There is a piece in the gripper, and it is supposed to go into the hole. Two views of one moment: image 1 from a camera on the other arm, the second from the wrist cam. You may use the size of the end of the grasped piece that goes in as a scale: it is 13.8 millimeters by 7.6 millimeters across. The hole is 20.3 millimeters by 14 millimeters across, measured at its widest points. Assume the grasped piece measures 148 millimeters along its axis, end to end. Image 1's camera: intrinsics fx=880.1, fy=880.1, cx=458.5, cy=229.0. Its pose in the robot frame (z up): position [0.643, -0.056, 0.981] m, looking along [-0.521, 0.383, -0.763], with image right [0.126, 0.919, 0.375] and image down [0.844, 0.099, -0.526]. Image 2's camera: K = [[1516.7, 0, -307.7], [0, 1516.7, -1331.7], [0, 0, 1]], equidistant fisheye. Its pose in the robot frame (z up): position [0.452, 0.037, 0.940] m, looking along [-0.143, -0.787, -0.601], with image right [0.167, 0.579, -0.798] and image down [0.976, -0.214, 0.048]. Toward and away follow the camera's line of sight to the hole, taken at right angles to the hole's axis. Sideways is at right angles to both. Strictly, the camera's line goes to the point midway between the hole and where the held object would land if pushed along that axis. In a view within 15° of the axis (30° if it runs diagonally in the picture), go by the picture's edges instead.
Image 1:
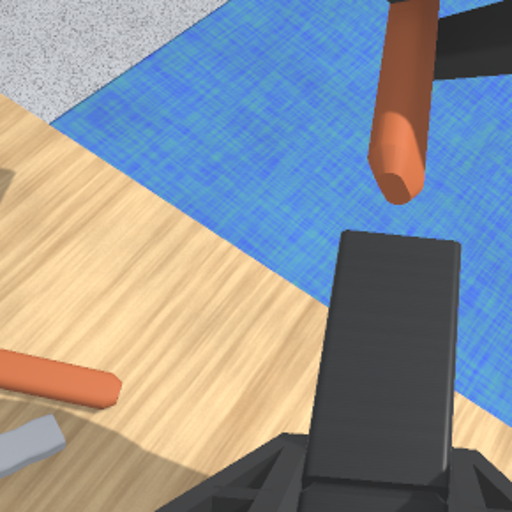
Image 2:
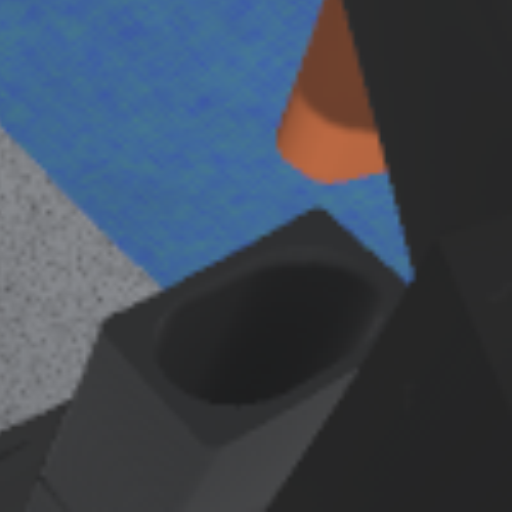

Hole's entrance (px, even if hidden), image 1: (396, 283)
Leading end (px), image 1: (393, 189)
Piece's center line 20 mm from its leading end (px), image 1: (403, 107)
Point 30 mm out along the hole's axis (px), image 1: (411, 140)
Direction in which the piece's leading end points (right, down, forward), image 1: [-0.04, 0.78, -0.63]
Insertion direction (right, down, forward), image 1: [-0.04, 0.78, -0.63]
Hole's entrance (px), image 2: (270, 323)
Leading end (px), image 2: (353, 156)
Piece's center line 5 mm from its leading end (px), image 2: (368, 121)
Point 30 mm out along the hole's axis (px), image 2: (356, 139)
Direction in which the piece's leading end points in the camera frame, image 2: [0.00, 1.00, -0.02]
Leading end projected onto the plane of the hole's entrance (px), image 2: (292, 287)
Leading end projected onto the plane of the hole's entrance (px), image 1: (381, 296)
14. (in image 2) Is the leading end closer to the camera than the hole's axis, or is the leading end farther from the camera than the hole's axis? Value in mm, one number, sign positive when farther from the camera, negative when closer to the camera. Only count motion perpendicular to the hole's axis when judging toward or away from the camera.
4.4
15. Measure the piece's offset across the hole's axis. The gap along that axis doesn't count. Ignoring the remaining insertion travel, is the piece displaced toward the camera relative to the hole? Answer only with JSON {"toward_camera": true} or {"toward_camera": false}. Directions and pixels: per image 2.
{"toward_camera": false}
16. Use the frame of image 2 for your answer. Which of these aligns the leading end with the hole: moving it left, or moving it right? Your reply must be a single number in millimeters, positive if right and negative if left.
-0.3
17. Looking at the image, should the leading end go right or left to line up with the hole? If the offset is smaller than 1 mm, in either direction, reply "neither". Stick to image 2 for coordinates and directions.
neither
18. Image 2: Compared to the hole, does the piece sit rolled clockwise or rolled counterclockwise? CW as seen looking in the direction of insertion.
Clockwise
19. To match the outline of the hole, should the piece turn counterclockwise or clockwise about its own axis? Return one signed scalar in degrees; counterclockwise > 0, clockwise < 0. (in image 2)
23
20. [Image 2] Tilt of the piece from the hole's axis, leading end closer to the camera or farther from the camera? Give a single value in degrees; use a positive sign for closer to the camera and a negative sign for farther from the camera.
0
